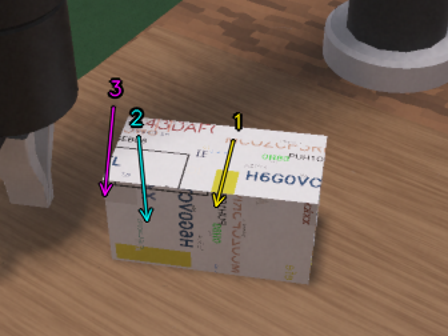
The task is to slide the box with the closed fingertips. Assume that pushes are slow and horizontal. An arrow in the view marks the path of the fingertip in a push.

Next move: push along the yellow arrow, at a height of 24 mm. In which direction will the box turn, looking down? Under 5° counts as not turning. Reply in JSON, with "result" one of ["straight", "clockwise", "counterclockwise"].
{"result": "straight"}
